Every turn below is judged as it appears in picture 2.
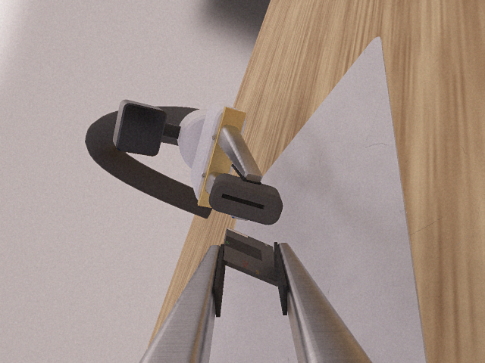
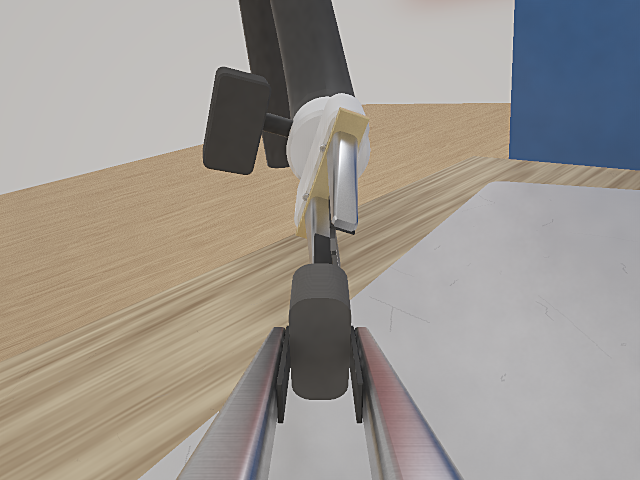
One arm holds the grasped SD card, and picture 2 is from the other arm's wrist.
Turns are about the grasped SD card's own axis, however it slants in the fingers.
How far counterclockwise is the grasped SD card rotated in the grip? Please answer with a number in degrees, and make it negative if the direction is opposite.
27
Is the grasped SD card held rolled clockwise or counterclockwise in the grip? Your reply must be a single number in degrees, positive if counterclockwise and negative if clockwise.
27
